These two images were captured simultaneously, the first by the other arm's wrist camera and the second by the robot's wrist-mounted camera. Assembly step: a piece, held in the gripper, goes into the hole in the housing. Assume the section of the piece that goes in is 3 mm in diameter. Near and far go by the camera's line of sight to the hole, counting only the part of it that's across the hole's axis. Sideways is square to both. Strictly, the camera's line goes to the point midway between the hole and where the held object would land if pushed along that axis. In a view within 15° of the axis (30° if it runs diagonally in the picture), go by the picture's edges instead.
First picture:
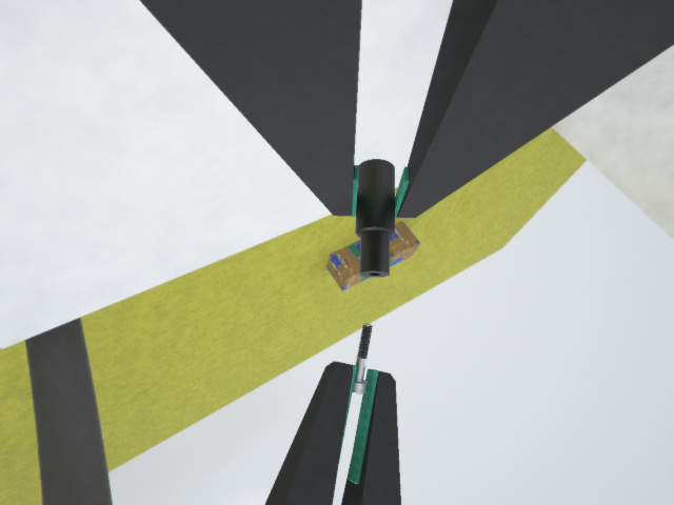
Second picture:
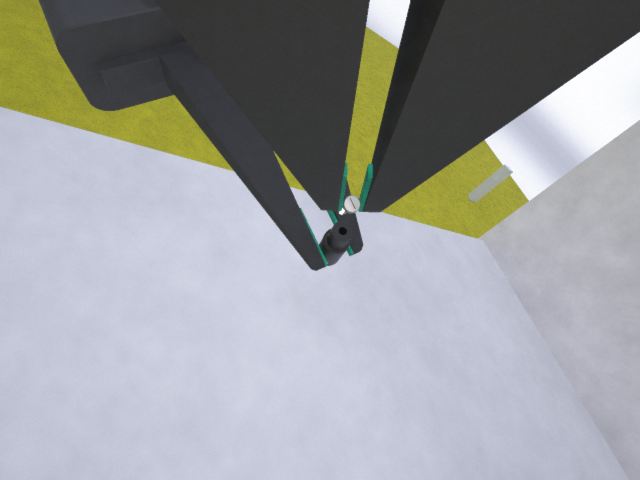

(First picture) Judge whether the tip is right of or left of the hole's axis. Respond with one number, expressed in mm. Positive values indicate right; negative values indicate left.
-1.7
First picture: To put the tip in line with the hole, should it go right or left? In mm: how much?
right, 1.7 mm
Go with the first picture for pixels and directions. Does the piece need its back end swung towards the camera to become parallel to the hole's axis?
yes
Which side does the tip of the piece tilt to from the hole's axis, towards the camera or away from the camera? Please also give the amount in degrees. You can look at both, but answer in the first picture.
towards, 12.4 degrees
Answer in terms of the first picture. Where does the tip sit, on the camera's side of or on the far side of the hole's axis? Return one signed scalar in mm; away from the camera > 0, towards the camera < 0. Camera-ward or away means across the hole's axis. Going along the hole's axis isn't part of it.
-3.9
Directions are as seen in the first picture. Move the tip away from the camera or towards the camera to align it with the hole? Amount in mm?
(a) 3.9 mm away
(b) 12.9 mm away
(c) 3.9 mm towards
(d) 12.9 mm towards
a
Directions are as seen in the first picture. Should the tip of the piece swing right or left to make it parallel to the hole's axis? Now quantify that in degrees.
left, 9.4 degrees
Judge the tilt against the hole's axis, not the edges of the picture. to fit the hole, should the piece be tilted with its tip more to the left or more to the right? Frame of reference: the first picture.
left
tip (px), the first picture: (367, 324)
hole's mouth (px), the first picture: (374, 274)
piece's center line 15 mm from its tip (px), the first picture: (358, 378)
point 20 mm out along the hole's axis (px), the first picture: (373, 343)
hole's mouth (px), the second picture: (342, 231)
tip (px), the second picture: (342, 210)
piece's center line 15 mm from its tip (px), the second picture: (350, 205)
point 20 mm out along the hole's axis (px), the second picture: (354, 212)
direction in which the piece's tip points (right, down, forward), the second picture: [-0.13, 0.03, 0.99]
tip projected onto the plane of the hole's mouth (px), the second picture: (334, 224)
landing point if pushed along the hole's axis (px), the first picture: (368, 271)
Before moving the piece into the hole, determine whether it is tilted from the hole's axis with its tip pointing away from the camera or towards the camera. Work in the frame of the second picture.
away
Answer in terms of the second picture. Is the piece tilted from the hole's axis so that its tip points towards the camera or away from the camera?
away
